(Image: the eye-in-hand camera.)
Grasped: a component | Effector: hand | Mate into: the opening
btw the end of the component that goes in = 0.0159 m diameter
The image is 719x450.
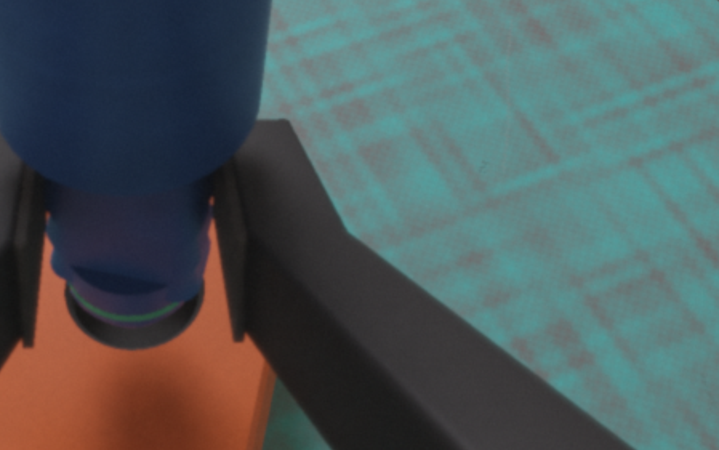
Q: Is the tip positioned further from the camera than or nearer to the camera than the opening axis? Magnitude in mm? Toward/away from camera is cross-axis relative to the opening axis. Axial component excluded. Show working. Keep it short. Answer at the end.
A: Tip at [131, 286], opening at [134, 288]
Gap along the axis ≈ 8.5 mm
Pushed straight in, it lands at [135, 320]
Its miss has a component of 32.0 px nearer to the camera
Scale that way ≈ 6.52 px/mm
Offset = 32.0 / 6.52 = 4.9 mm
Answer: Nearer, 4.9 mm
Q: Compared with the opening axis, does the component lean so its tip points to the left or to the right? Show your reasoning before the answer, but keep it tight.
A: Tip at [131, 286]
30 mm back along its center line: [127, 135]
If it were straight, that would be at [117, 136]
The difference has a component of 10.4 px to the right
At about 9.58 px/mm, that's 10.4 / 9.58 = 1.1 mm
Its top leans asin(1.1 / 30) = 2° that way, so its tip points to the left
Answer: Left
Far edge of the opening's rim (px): [129, 235]
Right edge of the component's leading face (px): [179, 282]
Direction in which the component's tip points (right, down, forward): [0.01, 0.57, 0.82]
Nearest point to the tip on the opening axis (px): [131, 253]
